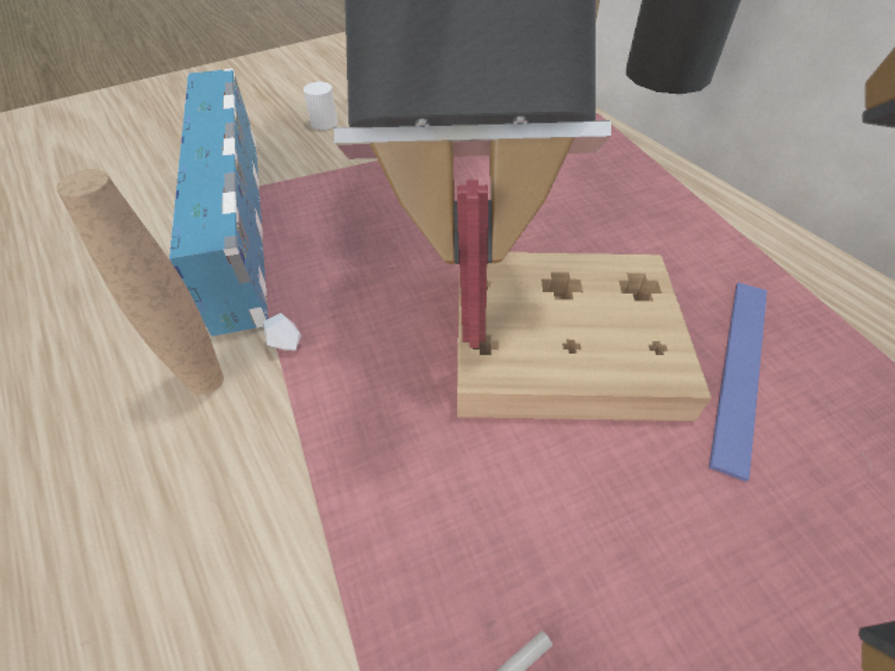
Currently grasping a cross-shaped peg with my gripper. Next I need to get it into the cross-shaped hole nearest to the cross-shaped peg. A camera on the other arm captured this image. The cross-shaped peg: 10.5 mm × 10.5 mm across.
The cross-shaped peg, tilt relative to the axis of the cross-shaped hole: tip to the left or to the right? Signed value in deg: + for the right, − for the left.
2

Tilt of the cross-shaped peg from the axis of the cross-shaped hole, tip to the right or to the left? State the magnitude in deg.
2° right

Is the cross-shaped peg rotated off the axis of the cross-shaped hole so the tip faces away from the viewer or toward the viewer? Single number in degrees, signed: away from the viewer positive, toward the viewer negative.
1
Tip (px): (474, 339)
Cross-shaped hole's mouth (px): (485, 344)
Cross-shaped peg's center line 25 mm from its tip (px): (473, 302)
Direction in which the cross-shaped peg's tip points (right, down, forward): [0.03, 0.64, 0.77]
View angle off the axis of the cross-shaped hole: 39°
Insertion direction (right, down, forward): [-0.01, 0.64, 0.77]
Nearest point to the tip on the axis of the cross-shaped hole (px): (486, 339)
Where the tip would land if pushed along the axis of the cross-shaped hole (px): (473, 345)
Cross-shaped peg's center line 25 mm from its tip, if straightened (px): (476, 301)
